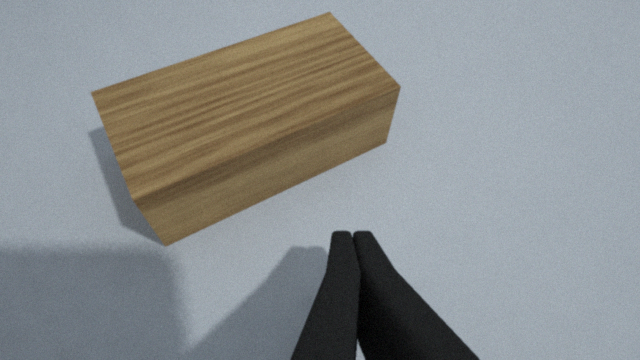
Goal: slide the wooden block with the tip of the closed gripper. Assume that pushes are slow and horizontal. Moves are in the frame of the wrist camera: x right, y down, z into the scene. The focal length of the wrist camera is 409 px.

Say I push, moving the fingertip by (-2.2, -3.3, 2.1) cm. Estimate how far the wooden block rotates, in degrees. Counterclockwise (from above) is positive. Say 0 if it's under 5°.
0
